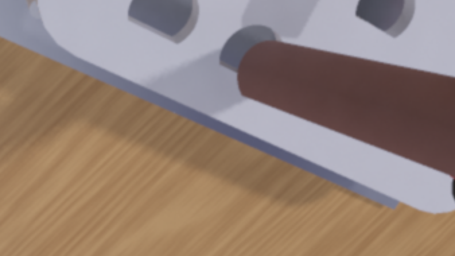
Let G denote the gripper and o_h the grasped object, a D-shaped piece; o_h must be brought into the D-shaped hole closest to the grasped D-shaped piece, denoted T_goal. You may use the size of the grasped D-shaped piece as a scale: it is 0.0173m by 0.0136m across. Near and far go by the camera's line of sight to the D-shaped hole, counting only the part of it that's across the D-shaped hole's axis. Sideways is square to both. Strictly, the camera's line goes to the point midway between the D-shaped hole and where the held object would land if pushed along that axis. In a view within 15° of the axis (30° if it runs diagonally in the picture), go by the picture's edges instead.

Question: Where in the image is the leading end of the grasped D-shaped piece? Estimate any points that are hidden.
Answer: [269, 75]
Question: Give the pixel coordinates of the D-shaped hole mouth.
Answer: [252, 57]
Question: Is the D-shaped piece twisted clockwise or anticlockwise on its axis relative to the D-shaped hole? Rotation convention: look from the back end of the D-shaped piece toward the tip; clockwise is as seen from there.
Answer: anticlockwise
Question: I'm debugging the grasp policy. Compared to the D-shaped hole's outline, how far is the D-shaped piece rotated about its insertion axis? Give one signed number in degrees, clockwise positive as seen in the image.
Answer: -23.0°
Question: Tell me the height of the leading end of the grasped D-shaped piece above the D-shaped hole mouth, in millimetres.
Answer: 12 mm
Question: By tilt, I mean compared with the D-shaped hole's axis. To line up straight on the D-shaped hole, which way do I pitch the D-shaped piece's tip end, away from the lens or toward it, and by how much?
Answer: Toward the lens, 8.6°
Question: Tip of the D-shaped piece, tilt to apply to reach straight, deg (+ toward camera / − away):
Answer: 8.6°
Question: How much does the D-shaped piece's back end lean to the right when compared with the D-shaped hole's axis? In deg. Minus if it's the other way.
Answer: 12.8
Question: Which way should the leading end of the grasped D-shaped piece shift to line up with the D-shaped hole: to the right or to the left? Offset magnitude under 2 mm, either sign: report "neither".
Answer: neither
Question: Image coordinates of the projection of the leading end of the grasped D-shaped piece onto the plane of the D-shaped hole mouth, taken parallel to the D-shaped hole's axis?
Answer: [252, 57]
